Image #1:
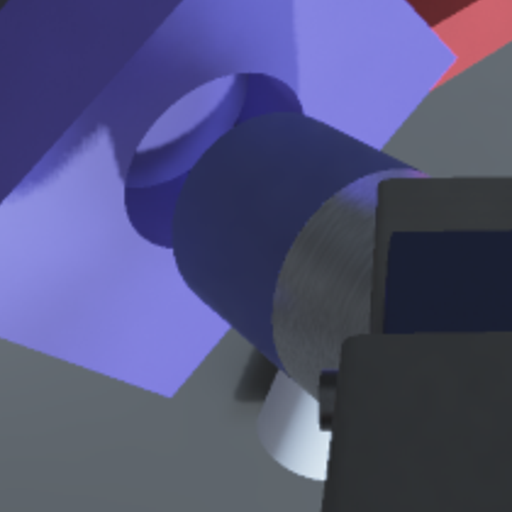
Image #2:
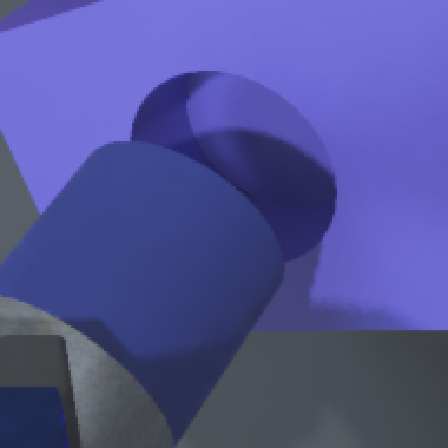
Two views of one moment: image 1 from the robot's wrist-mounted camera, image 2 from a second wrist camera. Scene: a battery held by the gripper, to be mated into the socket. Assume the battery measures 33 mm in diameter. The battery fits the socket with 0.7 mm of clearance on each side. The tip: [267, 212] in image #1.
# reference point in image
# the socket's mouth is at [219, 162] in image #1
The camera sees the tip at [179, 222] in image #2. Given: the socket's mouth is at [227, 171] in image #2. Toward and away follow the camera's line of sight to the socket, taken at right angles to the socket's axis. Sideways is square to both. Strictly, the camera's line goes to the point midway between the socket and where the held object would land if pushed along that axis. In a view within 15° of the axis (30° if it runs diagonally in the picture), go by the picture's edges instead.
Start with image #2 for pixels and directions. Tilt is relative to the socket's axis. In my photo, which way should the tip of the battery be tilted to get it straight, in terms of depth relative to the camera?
Away from the camera
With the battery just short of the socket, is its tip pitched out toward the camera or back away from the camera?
Out toward the camera
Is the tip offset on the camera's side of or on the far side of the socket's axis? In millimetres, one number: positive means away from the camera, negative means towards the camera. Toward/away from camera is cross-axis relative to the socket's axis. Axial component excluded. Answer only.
0.3
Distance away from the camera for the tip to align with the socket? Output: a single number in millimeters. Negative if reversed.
-0.3
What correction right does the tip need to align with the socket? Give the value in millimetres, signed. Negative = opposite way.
-0.3
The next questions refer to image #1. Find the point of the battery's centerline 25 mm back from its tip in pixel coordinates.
[355, 270]
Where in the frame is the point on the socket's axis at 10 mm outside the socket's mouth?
[251, 195]
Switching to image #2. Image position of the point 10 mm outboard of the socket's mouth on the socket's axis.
[196, 202]
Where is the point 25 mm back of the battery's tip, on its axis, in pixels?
[87, 349]
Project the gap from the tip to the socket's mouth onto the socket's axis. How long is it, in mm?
15.2 mm
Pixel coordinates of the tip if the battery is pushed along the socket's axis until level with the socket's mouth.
[227, 174]
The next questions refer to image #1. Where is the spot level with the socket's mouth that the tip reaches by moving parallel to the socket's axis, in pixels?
[218, 161]
